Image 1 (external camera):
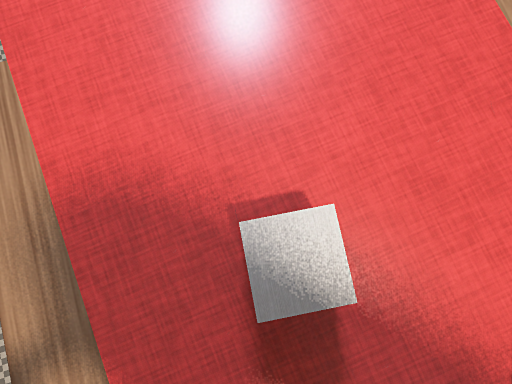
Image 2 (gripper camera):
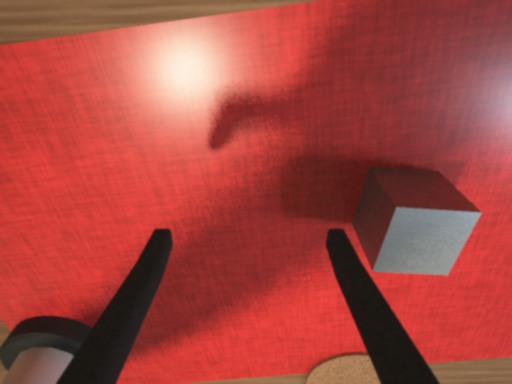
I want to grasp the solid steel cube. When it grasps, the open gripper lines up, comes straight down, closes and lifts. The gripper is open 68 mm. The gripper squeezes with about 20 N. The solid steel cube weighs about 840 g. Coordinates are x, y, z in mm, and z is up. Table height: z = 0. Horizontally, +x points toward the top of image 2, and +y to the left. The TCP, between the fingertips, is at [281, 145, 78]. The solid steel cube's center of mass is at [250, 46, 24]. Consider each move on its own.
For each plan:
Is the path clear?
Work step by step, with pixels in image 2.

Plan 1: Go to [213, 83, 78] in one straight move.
Path of the gripper's tip: [249, 237] to [364, 332]
Height above the table: 78 mm to 78 mm
Nothing is in the way.
Answer: Yes

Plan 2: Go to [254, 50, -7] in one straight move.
Path of the gripper's tip: [249, 237] to [385, 189]
Height above the table: 78 mm to -7 mm
After 49 mm, a finger hits the solid steel cube at [391, 220].
Answer: No

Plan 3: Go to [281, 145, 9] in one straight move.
Path of the gripper's tip: [249, 237] to [250, 166]
Height above the table: 78 mm to 9 mm
Nothing is in the way.
Answer: Yes

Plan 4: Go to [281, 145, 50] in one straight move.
Path of the gripper's tip: [249, 237] to [249, 202]
Height above the table: 78 mm to 50 mm
Nothing is in the way.
Answer: Yes
